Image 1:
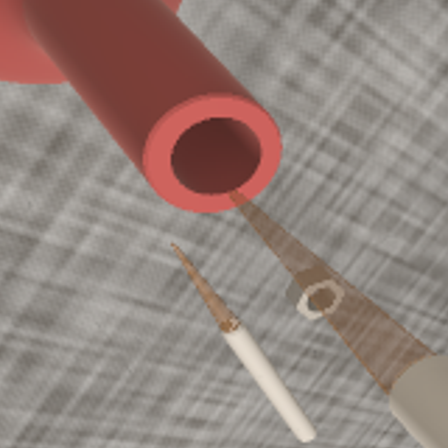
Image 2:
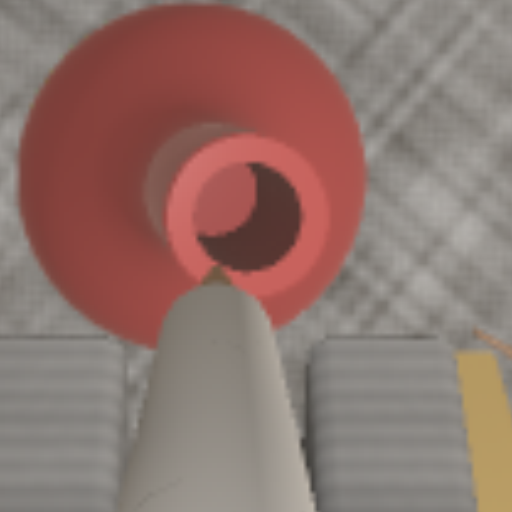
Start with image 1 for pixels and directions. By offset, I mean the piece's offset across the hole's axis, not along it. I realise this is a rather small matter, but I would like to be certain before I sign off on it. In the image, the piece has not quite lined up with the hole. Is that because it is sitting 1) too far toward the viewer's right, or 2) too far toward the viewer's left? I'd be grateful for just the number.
2
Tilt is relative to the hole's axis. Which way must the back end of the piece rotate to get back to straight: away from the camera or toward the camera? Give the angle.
Away from the camera, 5°
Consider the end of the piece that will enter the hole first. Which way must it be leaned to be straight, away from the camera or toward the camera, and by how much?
Toward the camera, 5°
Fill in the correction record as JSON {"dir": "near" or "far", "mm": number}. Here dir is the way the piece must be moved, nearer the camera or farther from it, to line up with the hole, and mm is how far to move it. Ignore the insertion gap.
{"dir": "far", "mm": 6.1}
